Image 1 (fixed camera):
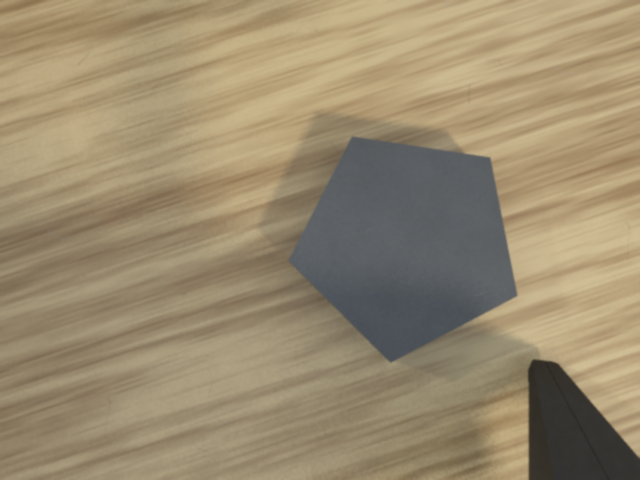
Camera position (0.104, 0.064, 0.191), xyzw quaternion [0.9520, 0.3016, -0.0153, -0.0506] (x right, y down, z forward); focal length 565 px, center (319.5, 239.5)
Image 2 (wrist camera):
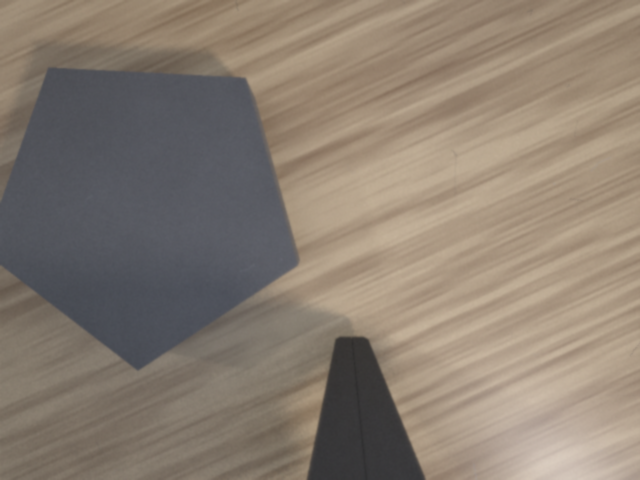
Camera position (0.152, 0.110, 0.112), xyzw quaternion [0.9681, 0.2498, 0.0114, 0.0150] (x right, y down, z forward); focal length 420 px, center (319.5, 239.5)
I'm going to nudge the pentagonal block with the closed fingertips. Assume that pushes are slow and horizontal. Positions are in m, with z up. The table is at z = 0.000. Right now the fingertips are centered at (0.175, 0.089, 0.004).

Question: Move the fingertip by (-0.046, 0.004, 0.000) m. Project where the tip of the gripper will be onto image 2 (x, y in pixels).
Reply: (202, 239)

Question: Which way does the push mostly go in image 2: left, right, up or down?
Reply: left

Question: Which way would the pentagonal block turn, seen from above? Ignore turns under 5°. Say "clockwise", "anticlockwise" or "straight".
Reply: straight
